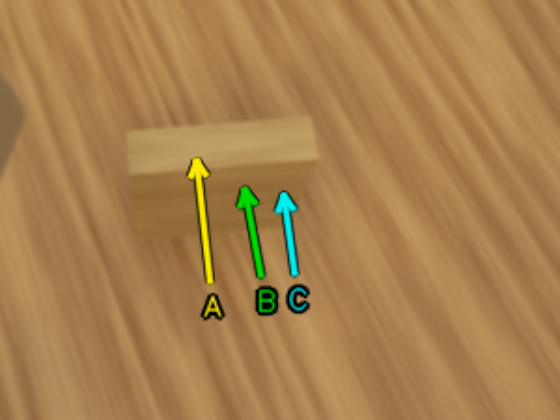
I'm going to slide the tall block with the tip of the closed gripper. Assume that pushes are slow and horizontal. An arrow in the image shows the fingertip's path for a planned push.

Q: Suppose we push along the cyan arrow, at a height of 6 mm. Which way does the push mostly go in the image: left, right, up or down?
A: up

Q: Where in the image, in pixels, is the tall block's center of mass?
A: [214, 184]

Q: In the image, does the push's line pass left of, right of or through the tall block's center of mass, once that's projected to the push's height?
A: Right of it

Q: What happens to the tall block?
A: It slides, and turns counterclockwise by about 20° (seen from above).
